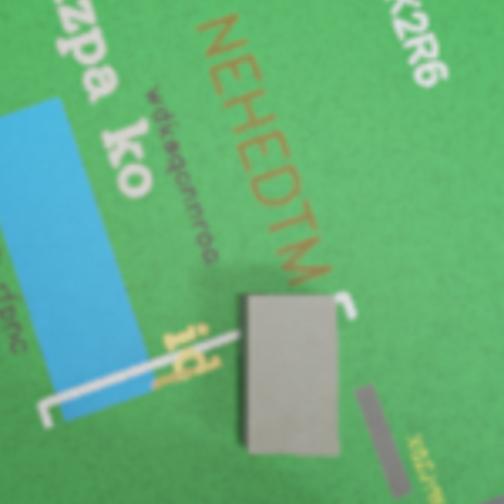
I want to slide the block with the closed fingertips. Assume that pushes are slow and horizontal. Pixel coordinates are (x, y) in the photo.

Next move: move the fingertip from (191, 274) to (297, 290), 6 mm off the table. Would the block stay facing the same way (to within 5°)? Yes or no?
No
